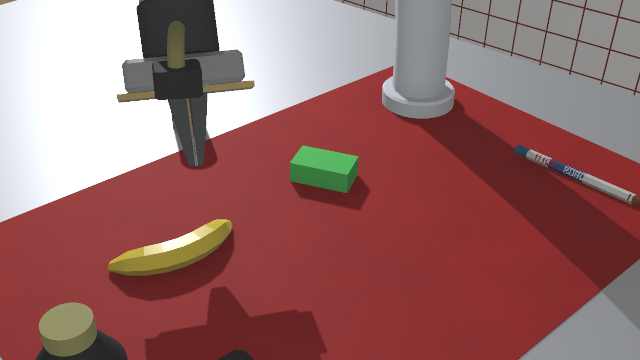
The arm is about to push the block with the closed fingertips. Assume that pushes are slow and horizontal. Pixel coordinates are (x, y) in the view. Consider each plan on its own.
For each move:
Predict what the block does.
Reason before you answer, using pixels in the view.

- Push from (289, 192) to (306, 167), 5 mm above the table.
Center of mass: (324, 168)
Looking along the push, its line passes 22 mm left of the center of mass.
Pushing on the left turns it clockwise.
Answer: It slides, and turns clockwise by about 55° (seen from above).

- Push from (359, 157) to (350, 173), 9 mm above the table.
Center of mass: (324, 168)
Looking along the push, its line passes 27 mm left of the center of mass.
Pushing on the left turns it clockwise.
Answer: It slides, and turns clockwise by about 25° (seen from above).

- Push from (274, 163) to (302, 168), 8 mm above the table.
Center of mass: (324, 168)
Looking along the push, its line passes 1 mm right of the center of mass.
That leaves almost no lever to turn it.
Answer: It slides along with almost no turn.

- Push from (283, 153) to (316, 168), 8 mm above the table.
Center of mass: (324, 168)
Looking along the push, its line passes 1 mm right of the center of mass.
That leaves almost no lever to turn it.
Answer: It slides along with almost no turn.
